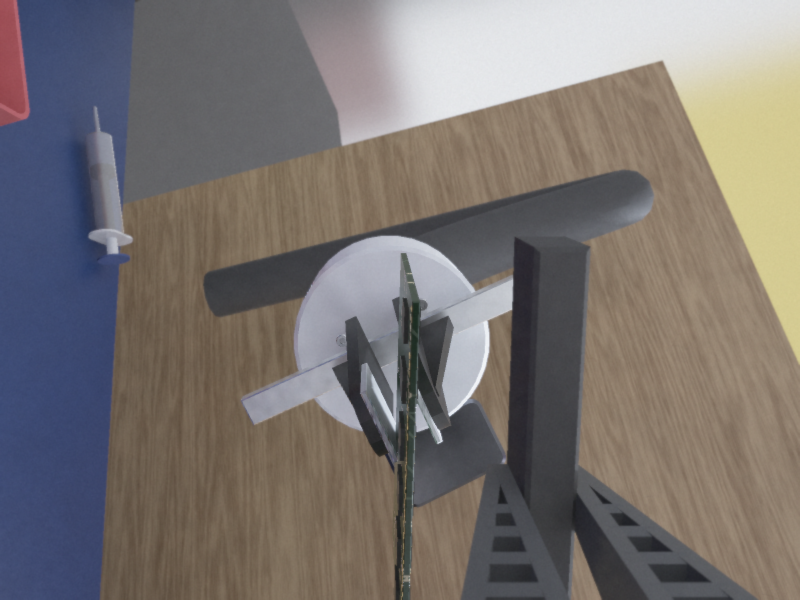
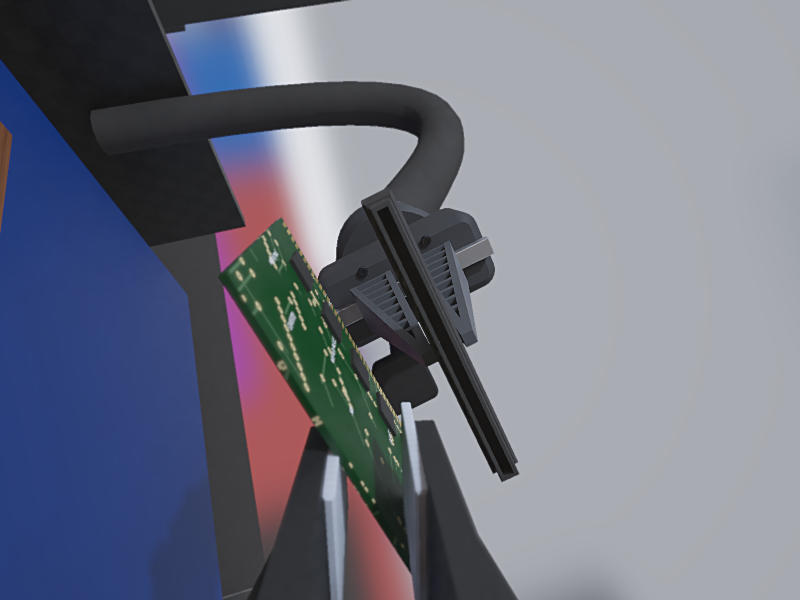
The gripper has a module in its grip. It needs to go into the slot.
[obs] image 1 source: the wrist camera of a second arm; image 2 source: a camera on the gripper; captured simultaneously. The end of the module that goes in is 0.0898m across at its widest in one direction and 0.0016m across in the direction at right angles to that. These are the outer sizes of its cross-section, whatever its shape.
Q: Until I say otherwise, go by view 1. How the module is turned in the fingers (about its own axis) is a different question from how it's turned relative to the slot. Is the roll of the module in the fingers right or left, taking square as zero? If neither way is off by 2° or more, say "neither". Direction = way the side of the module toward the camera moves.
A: Right

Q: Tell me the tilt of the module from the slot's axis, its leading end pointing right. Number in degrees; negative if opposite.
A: -1

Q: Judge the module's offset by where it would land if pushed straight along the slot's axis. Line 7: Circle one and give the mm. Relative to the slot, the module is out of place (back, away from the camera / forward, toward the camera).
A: Back, away from the camera, 4 mm

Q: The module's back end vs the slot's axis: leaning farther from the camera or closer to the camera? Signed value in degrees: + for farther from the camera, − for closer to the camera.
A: -2

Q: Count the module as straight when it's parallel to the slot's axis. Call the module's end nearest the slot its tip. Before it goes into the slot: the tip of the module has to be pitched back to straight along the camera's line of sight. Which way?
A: Toward the lens

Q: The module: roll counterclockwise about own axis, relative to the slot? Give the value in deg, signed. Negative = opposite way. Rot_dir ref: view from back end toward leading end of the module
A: 2

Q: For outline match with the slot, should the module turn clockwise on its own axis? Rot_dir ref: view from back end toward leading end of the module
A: Yes

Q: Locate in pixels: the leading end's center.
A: [409, 503]

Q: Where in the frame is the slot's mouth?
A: [521, 465]

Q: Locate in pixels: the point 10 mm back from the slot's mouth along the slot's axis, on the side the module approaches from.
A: [511, 445]

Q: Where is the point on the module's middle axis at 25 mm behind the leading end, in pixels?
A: [404, 451]

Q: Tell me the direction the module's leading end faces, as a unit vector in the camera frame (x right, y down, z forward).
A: [0.04, 0.23, -0.97]

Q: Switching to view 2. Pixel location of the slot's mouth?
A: [451, 353]

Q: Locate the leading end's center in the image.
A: [363, 363]

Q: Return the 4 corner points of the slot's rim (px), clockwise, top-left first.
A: [377, 213], [388, 208], [513, 471], [503, 475]

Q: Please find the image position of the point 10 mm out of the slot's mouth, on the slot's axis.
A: [457, 366]

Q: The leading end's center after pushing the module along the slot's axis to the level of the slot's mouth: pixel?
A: [363, 357]

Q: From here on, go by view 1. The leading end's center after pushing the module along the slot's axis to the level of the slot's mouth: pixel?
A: [410, 513]
